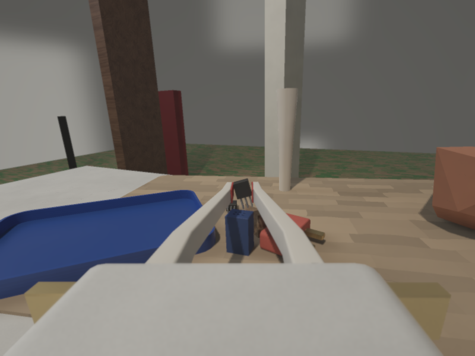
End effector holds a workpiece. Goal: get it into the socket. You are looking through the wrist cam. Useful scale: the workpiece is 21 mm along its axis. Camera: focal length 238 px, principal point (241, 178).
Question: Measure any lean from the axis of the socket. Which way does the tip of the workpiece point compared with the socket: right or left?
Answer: Right

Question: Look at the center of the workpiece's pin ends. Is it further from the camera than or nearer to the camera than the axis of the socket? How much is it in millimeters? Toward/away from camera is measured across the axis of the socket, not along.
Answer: further, 5.7 mm

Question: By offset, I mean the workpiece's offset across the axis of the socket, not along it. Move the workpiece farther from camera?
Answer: No

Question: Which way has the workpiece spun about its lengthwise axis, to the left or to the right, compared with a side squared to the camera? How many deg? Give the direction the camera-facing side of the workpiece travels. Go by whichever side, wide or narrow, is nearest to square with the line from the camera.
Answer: Unclear from this view: probably between 33° left and 12° right. I'd look again from closer, or from another side.

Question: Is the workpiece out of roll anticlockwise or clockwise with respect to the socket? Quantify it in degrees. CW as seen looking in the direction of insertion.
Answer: Hard to tell from this view: somewhere between 9° clockwise and 36° anticlockwise. I'd look again from closer, or from another side.

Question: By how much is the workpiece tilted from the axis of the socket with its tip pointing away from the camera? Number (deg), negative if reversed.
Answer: -6

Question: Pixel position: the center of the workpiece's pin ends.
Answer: (248, 207)

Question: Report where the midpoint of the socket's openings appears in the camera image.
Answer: (239, 213)

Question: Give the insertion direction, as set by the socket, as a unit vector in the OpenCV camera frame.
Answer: [0.03, 0.96, 0.28]

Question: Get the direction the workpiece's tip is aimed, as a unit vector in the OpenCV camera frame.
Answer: [0.28, 0.95, 0.17]

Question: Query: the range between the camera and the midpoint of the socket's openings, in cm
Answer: 18.1 cm

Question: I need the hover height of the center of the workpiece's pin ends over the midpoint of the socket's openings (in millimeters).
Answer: 2.5 mm

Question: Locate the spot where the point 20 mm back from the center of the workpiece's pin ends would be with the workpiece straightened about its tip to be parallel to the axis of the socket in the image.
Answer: (247, 182)

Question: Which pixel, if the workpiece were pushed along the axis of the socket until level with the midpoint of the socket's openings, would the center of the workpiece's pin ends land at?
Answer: (248, 210)
